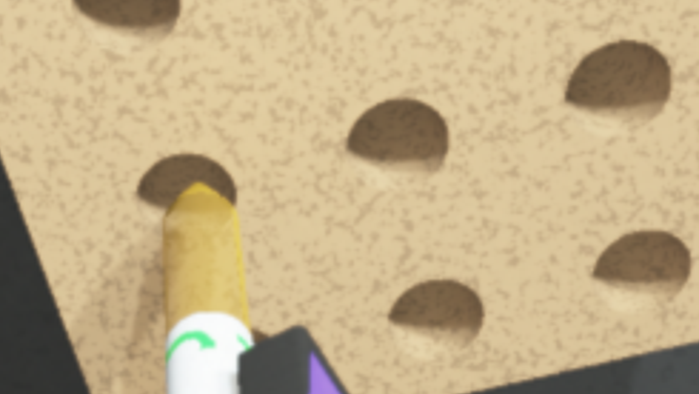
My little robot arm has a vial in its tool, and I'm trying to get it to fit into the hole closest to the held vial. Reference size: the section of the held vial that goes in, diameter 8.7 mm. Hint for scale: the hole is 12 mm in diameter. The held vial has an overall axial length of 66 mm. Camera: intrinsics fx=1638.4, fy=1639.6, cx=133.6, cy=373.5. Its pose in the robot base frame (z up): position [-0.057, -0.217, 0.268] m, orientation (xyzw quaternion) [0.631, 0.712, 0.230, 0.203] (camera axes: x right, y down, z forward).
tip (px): (198, 191)
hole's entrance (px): (186, 198)
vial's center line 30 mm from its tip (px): (207, 336)
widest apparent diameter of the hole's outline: 101 px
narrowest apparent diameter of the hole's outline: 88 px
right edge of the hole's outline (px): (236, 194)
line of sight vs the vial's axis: 29°
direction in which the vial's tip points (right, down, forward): [0.00, -0.58, 0.81]
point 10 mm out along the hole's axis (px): (188, 242)
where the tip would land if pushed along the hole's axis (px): (198, 190)
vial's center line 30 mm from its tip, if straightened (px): (207, 336)
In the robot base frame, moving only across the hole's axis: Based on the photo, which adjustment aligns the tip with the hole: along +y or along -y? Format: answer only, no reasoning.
-y
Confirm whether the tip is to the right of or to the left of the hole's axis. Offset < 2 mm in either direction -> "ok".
ok
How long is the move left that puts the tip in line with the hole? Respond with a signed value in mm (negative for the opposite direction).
1
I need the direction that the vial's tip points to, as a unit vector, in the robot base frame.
[0.00, 0.00, -1.00]
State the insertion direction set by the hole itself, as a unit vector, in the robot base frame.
[0.00, 0.00, -1.00]
